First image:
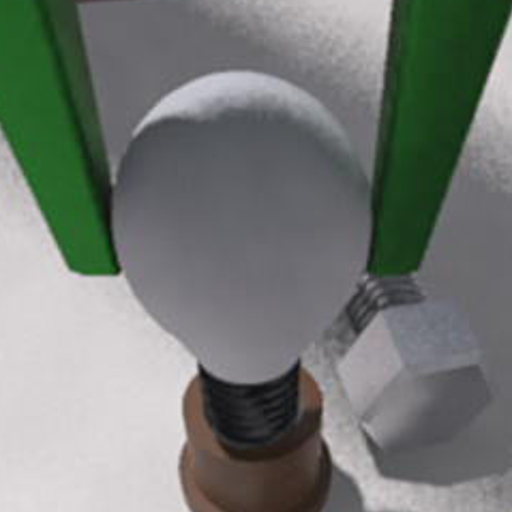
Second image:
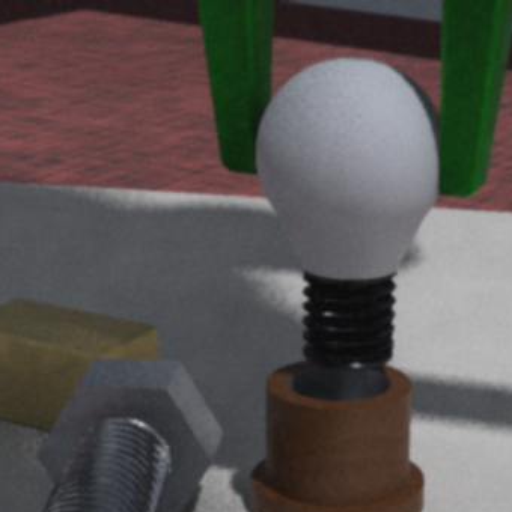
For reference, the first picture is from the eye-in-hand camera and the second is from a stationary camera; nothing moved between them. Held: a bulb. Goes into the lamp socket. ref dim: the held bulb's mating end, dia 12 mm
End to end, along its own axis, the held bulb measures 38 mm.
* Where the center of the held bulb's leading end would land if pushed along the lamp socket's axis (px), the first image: (251, 424)
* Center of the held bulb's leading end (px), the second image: (348, 356)
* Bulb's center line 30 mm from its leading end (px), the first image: (241, 190)
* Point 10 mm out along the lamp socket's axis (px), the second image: (340, 307)
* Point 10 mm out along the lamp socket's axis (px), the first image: (250, 347)
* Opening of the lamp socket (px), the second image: (339, 382)
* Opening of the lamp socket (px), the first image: (252, 404)
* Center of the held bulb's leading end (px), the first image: (251, 411)
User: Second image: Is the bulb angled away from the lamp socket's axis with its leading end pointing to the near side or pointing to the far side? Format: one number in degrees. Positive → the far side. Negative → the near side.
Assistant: -1
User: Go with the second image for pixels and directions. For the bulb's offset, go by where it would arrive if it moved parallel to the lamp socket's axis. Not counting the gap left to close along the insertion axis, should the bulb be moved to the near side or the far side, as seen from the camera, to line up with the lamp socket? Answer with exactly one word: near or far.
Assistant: near
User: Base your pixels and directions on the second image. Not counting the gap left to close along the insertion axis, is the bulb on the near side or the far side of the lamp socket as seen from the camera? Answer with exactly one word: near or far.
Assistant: far
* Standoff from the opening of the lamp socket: 0.2 cm
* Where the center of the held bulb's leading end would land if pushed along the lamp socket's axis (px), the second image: (347, 374)
